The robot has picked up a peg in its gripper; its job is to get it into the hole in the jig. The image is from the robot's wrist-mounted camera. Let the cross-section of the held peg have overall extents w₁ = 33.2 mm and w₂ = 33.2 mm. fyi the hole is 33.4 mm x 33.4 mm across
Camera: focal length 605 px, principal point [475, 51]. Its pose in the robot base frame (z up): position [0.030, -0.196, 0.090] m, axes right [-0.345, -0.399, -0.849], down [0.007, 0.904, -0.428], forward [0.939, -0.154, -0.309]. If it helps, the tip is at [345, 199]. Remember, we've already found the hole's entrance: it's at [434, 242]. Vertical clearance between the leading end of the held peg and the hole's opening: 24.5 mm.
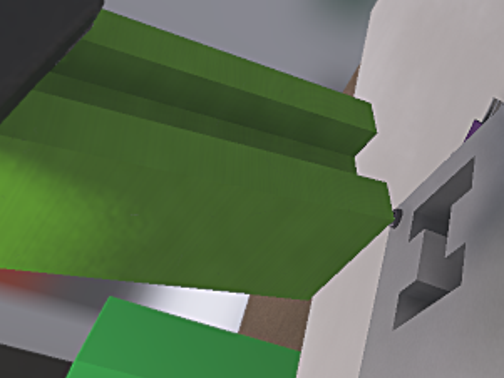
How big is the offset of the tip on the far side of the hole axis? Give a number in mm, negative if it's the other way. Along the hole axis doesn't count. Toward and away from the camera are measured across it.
1.2

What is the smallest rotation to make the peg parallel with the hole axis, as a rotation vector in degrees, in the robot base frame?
[4, 19, 0]

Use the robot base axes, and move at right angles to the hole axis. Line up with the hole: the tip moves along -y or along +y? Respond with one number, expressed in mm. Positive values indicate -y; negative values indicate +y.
-1.8

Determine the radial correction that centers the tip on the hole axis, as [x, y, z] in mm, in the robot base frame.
[-1.5, 1.8, 0.0]

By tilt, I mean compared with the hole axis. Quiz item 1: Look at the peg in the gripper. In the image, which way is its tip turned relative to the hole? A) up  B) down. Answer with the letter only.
A

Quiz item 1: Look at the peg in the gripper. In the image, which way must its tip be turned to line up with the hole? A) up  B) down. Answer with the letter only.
B

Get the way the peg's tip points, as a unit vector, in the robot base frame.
[0.32, -0.07, -0.95]

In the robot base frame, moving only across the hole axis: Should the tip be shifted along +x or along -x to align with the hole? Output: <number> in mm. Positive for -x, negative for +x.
1.5

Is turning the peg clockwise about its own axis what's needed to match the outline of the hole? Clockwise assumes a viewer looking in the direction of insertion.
Yes

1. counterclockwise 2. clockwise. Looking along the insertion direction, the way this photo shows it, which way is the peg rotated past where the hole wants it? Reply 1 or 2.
1

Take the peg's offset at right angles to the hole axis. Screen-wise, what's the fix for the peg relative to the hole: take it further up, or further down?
Take it further down on the screen.

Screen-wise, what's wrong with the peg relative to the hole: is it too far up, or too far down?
It's too far up on the screen.

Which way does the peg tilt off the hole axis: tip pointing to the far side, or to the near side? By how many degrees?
17.8° to the far side

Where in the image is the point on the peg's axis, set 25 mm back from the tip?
[244, 176]

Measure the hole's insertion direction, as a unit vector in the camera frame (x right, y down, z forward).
[0.85, 0.43, 0.31]

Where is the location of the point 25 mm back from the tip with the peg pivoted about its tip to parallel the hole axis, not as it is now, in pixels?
[242, 160]

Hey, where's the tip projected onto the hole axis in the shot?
[342, 207]

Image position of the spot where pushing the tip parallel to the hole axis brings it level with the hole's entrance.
[435, 234]
